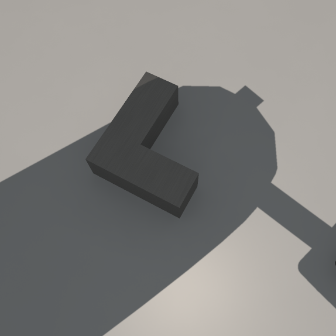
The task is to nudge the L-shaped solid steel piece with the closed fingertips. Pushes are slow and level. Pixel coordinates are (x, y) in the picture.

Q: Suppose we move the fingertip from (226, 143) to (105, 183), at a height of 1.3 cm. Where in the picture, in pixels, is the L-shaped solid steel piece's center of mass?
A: (144, 147)

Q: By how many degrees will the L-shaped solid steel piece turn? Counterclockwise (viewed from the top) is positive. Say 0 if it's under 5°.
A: -54
